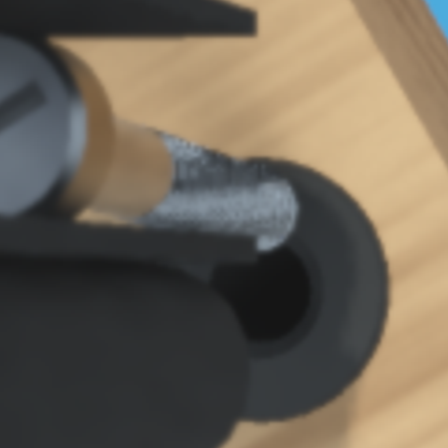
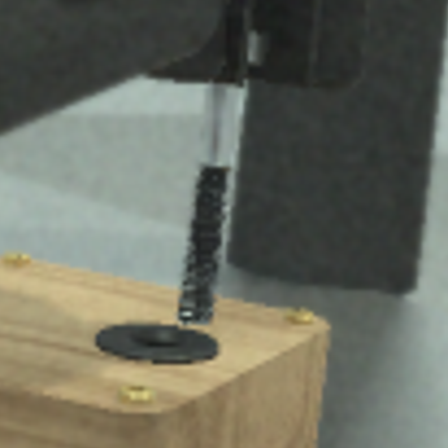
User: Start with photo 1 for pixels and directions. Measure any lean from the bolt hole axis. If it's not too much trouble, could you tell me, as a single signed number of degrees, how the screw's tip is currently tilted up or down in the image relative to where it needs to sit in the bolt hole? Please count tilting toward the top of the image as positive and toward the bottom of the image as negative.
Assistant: -3.9°
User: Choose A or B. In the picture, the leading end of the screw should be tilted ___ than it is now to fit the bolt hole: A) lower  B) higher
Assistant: B
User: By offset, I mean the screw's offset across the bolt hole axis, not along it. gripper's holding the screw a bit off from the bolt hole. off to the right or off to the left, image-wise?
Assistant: to the right
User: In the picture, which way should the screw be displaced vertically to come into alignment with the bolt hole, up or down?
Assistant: Down
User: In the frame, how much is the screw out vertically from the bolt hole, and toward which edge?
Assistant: 5.5 mm, toward the top edge
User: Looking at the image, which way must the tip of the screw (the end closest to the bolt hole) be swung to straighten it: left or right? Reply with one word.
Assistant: left
